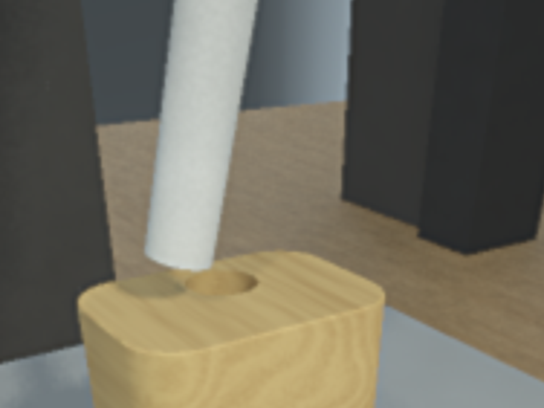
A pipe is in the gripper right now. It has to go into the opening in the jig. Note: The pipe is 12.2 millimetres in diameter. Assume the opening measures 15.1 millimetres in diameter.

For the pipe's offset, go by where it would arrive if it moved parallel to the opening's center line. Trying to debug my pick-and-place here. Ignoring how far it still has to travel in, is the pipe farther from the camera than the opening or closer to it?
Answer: Closer
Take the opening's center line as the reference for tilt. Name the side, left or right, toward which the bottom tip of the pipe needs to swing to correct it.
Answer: right
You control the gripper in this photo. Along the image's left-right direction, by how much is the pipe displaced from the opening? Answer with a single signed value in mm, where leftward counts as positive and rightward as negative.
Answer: +8.0 mm
